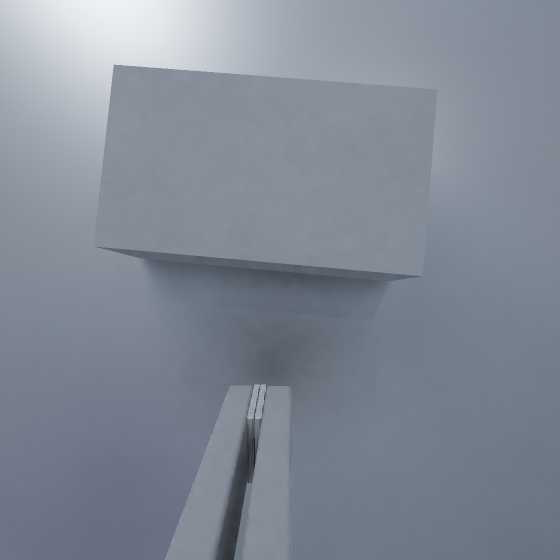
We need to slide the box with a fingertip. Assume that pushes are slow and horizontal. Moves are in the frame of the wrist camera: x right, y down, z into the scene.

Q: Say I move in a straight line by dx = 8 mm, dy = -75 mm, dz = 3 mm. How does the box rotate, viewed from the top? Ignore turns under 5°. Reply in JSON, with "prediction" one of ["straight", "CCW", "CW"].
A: {"prediction": "CCW"}

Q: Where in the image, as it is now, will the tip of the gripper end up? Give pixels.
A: (283, 196)
